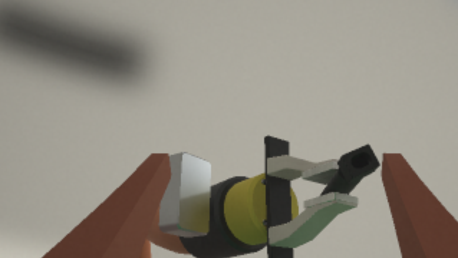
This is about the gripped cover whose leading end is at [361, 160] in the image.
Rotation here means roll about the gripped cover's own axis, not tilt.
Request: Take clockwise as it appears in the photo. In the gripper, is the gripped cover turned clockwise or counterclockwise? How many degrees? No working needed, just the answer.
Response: 24 deg counterclockwise
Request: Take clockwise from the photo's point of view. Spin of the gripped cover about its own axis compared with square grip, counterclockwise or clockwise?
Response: counterclockwise
